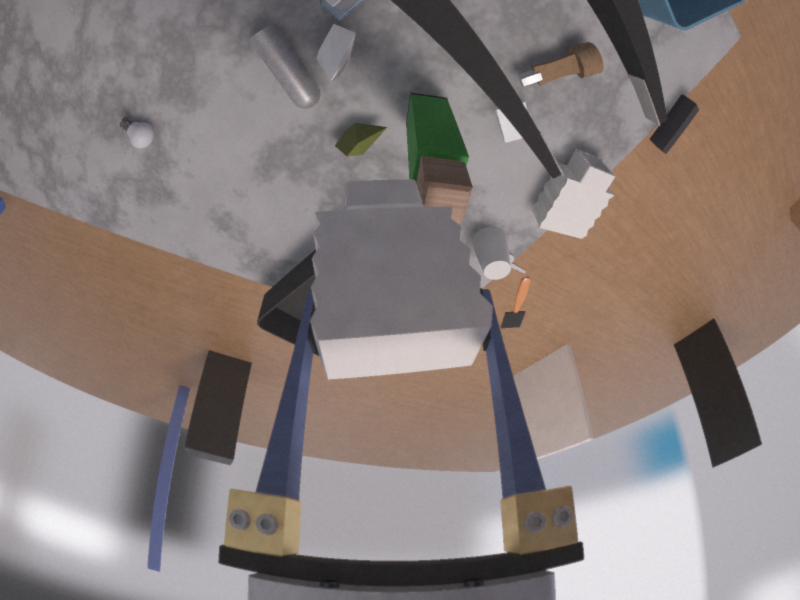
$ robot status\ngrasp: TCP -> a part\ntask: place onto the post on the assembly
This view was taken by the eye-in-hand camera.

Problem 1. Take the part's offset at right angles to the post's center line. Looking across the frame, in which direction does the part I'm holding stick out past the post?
To the left.
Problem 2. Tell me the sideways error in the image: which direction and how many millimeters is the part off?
Left, 32 mm
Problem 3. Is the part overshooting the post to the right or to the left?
left
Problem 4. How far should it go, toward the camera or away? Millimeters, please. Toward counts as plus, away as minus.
-5 mm
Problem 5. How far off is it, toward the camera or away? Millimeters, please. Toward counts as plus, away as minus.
+5 mm
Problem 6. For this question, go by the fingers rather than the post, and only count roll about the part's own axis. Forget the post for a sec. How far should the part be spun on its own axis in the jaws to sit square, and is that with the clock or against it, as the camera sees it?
4 degrees against the clock
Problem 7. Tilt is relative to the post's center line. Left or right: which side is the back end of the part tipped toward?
Right
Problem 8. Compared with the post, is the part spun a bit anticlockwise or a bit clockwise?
anticlockwise
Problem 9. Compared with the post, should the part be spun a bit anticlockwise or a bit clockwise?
clockwise
